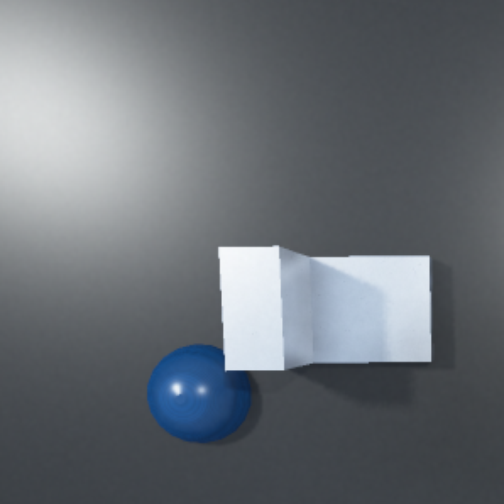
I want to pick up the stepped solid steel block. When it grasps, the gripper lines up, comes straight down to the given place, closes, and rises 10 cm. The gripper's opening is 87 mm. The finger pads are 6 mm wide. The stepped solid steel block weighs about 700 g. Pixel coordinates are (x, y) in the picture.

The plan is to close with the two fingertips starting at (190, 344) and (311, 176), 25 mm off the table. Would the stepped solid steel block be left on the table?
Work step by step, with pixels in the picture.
Way in: clear.
The fingers overlap it by 33 mm from their tips.
They meet a corner or a slope.
That's too steep for friction to hold.
Answer: Yes
